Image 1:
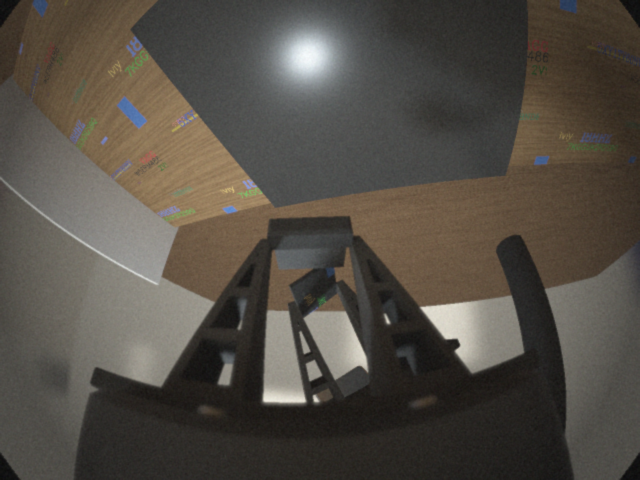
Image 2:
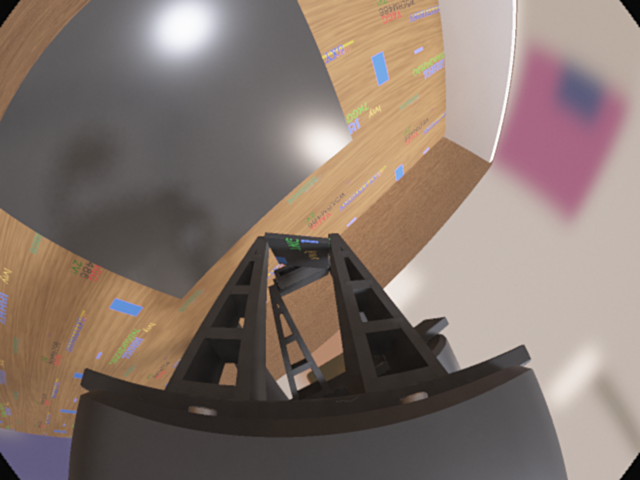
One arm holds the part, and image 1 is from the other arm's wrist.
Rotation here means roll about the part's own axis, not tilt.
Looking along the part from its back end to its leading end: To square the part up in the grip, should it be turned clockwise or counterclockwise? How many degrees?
10° counterclockwise
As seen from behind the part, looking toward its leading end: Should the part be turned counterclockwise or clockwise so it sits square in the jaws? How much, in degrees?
10° counterclockwise
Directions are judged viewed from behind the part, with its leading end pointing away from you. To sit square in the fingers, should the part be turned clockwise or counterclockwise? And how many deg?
10° counterclockwise
